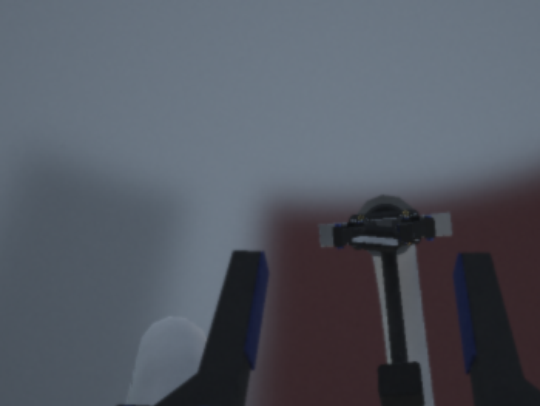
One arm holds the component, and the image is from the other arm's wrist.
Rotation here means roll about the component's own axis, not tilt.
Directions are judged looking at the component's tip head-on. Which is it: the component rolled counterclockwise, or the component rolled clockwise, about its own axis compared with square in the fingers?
clockwise

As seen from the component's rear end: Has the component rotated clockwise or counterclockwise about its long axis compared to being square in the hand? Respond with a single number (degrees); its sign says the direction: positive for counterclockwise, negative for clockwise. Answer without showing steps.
10.5

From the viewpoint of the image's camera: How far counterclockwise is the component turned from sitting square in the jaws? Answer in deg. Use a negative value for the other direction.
-10.5
